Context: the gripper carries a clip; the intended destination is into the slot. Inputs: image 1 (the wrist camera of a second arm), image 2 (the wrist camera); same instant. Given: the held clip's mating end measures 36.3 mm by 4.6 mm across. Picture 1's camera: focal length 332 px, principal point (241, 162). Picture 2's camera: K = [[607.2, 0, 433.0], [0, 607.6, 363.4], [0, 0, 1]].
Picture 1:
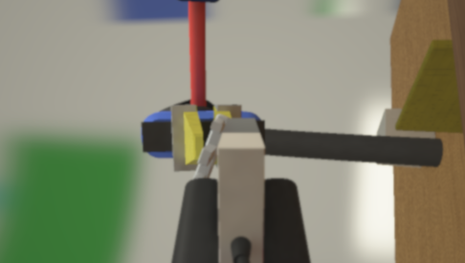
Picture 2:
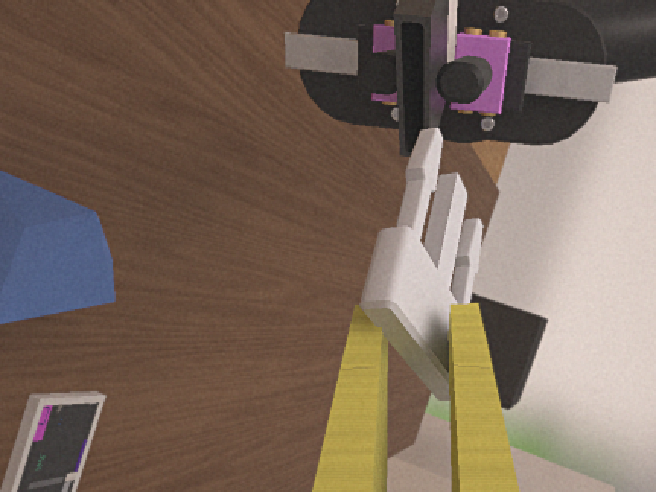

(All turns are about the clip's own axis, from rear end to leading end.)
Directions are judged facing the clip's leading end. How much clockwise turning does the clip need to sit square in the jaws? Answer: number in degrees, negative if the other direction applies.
-22
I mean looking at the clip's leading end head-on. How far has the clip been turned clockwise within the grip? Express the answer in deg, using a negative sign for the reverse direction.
+22
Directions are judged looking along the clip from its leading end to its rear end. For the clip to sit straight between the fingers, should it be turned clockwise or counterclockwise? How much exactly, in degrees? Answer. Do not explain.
counterclockwise, 22 deg
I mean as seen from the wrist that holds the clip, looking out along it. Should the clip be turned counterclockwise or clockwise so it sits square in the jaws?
clockwise
